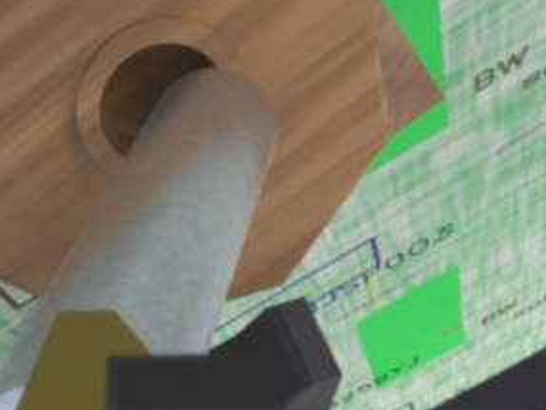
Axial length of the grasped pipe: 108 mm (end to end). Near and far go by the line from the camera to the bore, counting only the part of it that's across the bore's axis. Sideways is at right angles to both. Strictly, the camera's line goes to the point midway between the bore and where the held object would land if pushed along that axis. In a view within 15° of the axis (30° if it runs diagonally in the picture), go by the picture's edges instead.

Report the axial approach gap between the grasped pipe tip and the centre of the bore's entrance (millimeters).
5.7
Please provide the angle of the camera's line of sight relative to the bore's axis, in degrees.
22
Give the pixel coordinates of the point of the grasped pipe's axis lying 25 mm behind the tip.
[190, 182]
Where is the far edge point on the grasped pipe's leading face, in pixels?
[233, 186]
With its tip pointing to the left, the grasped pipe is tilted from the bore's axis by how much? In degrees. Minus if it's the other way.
-17
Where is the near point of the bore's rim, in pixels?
[139, 50]
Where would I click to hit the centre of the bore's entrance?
[163, 107]
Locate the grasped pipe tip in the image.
[214, 130]
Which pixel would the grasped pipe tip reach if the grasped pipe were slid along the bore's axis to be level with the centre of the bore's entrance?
[208, 119]
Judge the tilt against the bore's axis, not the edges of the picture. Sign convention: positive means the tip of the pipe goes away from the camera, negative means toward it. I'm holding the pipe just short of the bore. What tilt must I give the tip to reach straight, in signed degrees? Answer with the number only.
-9
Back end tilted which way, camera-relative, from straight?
Toward the camera.
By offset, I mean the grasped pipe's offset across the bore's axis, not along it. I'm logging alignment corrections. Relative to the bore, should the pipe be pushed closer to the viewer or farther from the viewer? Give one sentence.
It should be pushed closer to the viewer.
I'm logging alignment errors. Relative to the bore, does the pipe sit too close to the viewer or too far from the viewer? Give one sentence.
It sits too far from the viewer.
